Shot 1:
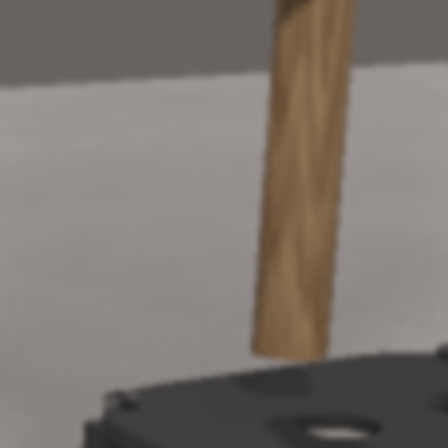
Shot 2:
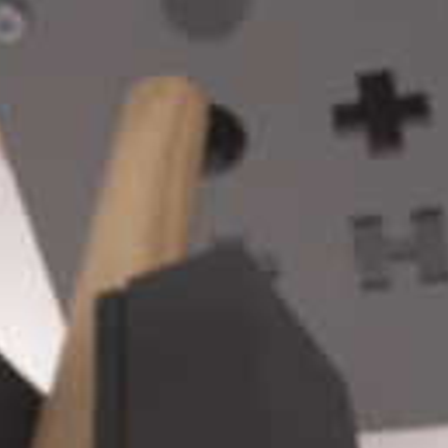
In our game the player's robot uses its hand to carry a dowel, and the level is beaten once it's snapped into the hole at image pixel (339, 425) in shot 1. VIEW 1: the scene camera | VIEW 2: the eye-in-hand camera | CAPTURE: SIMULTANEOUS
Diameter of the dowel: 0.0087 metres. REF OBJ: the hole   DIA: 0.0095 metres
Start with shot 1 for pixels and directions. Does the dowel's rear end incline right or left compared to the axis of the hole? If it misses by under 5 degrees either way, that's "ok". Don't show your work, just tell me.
ok

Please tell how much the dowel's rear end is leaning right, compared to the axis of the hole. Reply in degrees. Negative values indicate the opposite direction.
-1

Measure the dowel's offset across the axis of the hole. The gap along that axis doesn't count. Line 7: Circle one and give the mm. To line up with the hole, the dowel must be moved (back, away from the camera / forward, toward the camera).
Forward, toward the camera, 4 mm

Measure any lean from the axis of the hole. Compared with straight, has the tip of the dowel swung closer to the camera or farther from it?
closer

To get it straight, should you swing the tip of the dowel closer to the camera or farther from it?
farther

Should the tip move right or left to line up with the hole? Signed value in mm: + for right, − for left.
6

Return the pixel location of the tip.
[289, 353]

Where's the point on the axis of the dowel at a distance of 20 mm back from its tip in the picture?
[302, 175]

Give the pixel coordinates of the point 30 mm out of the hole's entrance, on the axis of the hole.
[364, 158]

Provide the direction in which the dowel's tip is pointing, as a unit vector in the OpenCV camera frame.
[-0.02, 0.95, 0.30]

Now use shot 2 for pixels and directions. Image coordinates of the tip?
[165, 115]

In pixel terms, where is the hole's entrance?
[204, 140]

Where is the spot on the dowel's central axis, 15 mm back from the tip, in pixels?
[149, 186]

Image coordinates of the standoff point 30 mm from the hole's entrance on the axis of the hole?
[171, 306]

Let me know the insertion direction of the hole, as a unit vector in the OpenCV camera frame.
[0.14, -0.68, 0.72]

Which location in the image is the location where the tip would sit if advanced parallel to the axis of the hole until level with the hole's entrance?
[173, 83]

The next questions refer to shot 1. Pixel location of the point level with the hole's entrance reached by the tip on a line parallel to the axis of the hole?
[284, 410]
